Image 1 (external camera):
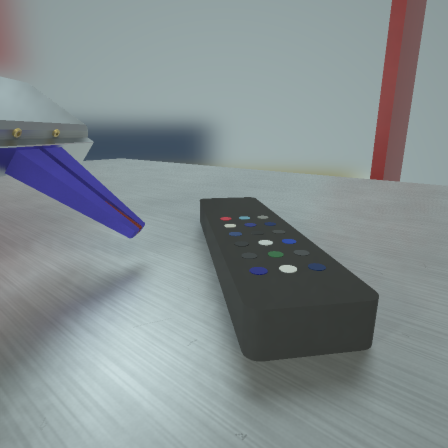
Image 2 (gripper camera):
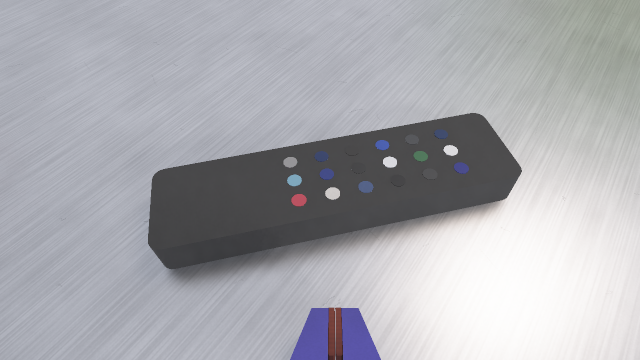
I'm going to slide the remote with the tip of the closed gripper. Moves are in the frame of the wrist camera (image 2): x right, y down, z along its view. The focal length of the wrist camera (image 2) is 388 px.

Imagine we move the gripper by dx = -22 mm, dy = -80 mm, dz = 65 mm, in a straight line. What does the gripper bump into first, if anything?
The remote
